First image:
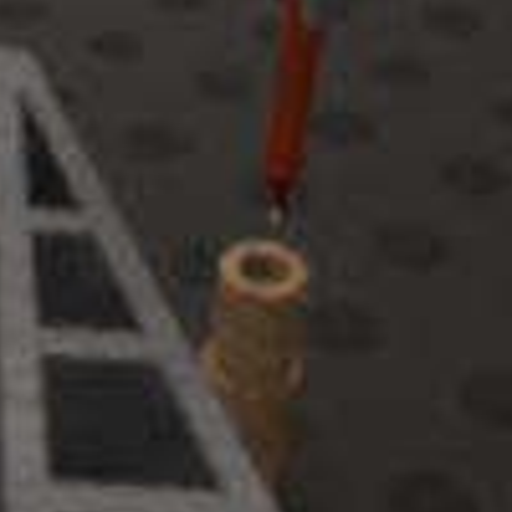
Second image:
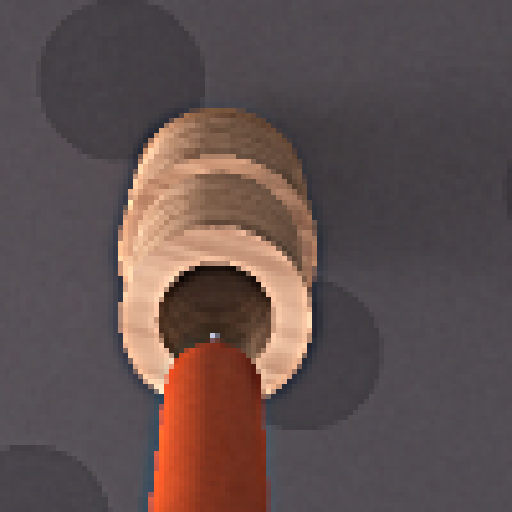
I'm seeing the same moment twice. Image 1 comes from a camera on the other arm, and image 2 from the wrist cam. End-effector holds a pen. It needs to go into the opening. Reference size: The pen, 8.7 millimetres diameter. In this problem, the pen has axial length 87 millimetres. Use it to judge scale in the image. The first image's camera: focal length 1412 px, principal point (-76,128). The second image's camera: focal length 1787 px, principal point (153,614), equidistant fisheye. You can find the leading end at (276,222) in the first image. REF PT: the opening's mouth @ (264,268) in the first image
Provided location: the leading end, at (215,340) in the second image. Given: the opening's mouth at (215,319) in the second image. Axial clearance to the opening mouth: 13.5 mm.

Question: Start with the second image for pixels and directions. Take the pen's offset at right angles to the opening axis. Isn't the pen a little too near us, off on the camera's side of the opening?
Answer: Yes

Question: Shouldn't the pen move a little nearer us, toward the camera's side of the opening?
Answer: No
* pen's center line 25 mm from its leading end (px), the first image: (287,134)
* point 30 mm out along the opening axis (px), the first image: (277,166)
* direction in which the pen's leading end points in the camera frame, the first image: [0.04, 0.83, 0.56]
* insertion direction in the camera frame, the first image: [0.03, 0.83, 0.56]
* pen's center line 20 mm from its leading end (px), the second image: (213,403)
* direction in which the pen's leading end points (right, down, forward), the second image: [0.04, -0.42, 0.91]
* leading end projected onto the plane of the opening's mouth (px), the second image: (216,305)
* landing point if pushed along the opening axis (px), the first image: (270,267)

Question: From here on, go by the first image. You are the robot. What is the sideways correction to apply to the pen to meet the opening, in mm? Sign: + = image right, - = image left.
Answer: -1.4 mm

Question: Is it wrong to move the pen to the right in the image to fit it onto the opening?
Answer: Yes

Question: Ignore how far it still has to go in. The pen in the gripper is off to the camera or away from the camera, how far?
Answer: Away from the camera, 0.8 mm.

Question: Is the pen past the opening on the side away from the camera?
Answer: Yes
